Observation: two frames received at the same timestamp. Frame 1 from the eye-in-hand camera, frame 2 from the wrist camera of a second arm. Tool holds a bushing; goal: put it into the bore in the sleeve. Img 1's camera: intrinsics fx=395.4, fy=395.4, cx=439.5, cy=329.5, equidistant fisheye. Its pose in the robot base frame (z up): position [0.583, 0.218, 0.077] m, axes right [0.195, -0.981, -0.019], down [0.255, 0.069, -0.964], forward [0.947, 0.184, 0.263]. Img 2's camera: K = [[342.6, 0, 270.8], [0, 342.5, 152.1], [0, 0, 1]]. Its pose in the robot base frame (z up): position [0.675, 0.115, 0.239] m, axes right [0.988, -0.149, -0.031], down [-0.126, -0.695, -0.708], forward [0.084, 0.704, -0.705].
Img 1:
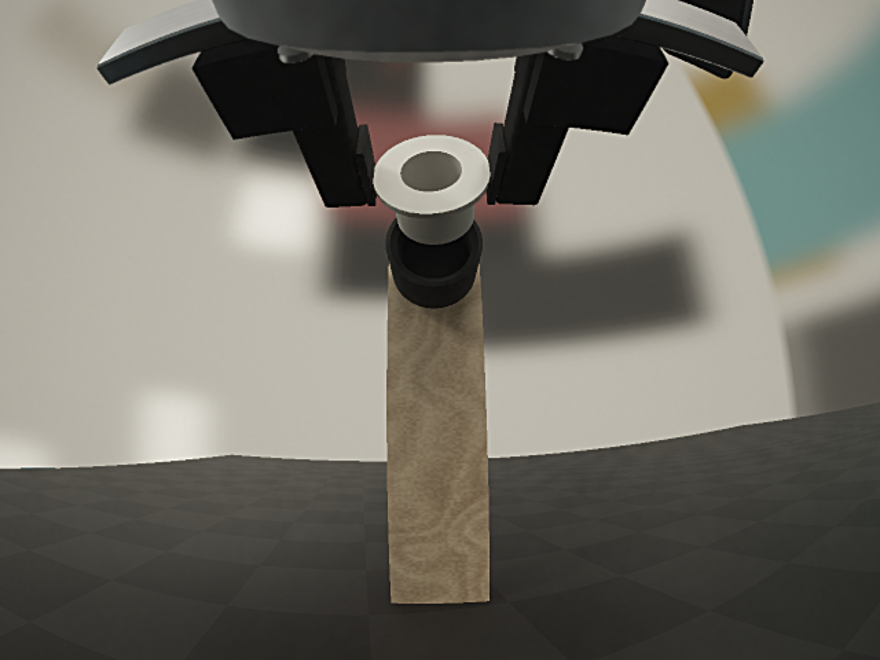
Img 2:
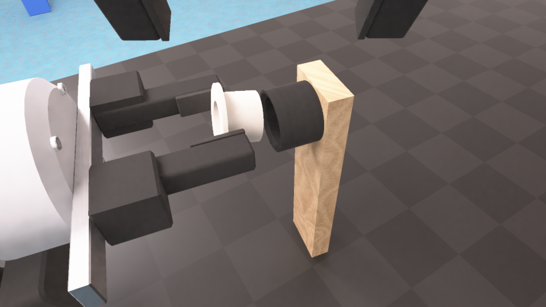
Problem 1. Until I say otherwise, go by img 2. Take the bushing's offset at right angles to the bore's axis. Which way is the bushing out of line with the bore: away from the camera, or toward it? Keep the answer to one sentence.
It is out of line toward the camera.

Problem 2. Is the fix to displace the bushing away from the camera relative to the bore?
Yes

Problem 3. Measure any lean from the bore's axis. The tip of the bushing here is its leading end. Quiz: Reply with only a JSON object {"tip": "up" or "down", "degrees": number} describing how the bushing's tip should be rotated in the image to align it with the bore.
{"tip": "up", "degrees": 10}

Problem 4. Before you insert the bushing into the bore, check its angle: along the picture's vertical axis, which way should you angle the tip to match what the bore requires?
Up

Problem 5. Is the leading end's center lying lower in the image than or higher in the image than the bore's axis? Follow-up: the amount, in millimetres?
4 mm higher

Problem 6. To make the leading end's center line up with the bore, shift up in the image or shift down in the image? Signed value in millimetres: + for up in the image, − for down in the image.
-4

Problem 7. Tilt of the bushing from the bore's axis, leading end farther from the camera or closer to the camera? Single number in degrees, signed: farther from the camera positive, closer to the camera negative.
+3

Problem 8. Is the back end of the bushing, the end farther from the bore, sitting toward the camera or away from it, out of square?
Toward the camera
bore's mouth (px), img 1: [434, 241]
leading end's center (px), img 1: [435, 214]
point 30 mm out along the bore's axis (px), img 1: [434, 184]
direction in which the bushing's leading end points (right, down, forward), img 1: [0.06, 0.41, 0.91]
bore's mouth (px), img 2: [270, 121]
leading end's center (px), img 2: [256, 116]
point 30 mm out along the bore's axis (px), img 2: [208, 137]
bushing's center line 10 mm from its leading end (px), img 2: [234, 117]
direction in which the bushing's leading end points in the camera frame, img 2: [0.95, -0.11, 0.29]
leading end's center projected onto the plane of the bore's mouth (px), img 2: [270, 112]
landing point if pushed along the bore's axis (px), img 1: [435, 225]

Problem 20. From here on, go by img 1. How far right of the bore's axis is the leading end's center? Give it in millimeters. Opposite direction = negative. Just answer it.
0
